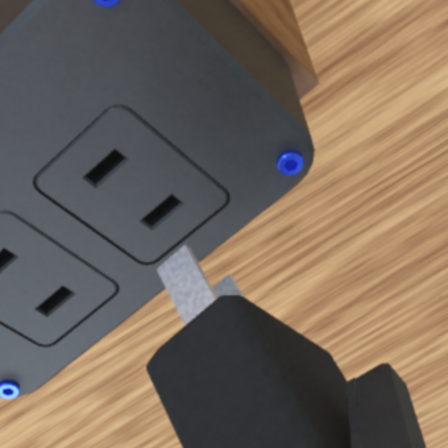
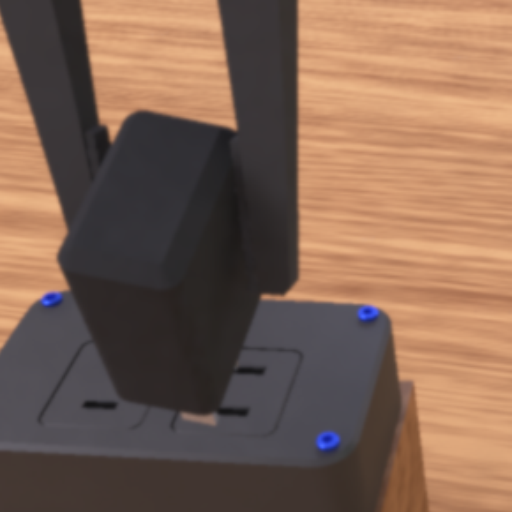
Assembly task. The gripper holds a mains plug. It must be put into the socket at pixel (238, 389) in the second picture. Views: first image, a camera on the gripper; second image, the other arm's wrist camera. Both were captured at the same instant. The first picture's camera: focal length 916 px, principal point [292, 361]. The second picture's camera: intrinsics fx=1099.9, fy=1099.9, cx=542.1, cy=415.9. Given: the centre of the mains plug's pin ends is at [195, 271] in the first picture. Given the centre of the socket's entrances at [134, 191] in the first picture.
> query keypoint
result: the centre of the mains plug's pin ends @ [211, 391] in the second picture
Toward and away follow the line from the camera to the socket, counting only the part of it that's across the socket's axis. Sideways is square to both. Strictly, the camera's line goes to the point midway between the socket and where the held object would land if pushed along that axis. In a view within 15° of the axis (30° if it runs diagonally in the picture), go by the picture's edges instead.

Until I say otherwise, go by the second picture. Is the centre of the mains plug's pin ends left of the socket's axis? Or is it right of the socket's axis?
left
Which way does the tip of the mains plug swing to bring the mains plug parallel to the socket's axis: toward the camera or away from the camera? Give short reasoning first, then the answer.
If it were straight, the mains plug would be seen about 50° from end-on
It's seen about 32° from end-on
Its tail end leans 50 - 32 = 18° toward the camera, so its tip points away from the camera
Final answer: toward
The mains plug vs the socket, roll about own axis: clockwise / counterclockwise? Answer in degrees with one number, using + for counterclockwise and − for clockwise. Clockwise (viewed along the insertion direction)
-4
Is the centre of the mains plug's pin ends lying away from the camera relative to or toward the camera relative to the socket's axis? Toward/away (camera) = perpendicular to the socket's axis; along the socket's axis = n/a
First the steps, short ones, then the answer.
The second picture: tip at [211, 391], socket at [238, 389]
The first picture: tip at [195, 271], socket at [134, 191]
Let g be the gap along the axis, d the offset away from the second picture's camera, and s the offset to the right in the second picture
s ≈ -5.2 mm
In the second picture it looks 0.8 mm out along the axis: 0.76 g + 0.65 d + 0.01 s = 0.8
In the first picture it looks 9.0 mm across the axis (right is positive): -0.94 d + 0.35 s = 9.0
Solving: g = 11.0 mm, d = -11.5 mm
Final answer: toward
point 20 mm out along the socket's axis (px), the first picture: [140, 269]
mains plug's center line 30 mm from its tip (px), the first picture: [270, 409]
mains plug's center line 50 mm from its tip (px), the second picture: [161, 225]
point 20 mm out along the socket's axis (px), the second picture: [218, 313]
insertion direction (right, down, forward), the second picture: [0.01, 0.72, 0.69]
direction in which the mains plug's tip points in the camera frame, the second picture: [-0.11, 0.49, 0.86]
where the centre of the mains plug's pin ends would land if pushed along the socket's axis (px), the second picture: [223, 432]
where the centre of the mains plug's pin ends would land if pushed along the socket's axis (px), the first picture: [189, 230]
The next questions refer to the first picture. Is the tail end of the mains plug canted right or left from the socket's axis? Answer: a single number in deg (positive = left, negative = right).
-16
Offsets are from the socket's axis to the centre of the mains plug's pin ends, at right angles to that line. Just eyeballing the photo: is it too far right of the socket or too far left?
It's too far right.
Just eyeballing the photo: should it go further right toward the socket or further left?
It should go further left.
